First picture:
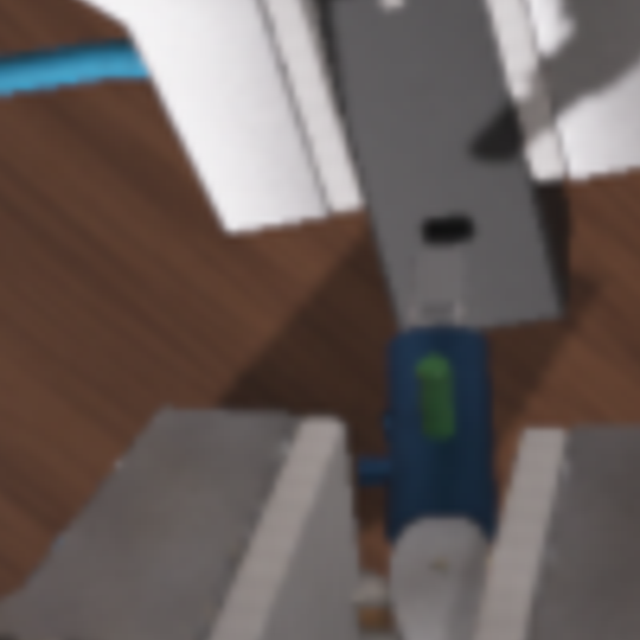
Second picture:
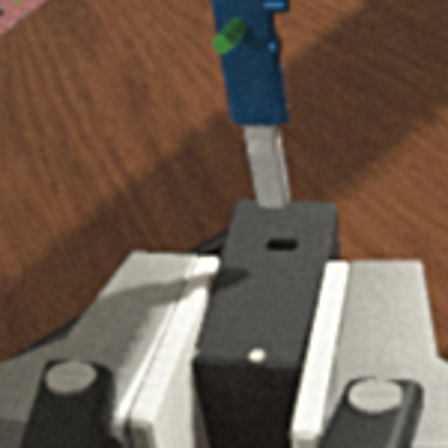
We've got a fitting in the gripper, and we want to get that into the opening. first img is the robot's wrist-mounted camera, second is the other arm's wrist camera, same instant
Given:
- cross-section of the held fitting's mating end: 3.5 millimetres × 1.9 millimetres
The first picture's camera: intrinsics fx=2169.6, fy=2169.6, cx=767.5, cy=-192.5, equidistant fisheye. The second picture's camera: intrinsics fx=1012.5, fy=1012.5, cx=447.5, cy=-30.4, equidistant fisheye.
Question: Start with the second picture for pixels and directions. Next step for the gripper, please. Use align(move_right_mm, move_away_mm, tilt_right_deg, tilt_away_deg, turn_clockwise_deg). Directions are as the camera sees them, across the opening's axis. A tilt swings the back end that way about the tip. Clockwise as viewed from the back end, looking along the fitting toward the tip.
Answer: align(0.3, 1.3, 3, -5, -9)
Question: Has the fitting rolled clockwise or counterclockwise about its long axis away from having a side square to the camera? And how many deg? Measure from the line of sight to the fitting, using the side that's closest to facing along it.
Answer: Can't tell exactly from this view: somewhere between 44° clockwise and 7° clockwise. A closer look or another angle would help.
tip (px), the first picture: (436,260)
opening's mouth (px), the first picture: (448,230)
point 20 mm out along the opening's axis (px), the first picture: (424,377)
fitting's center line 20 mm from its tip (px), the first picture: (440,435)
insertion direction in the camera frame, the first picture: [-0.06, -0.29, 0.96]
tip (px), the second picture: (274,202)
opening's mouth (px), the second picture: (281,244)
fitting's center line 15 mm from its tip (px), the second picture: (253,79)
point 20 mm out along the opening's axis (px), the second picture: (265,93)
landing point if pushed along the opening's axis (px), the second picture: (279,251)
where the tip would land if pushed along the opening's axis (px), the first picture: (444,214)
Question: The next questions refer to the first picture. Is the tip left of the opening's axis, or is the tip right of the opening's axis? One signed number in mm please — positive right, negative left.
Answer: -0.5
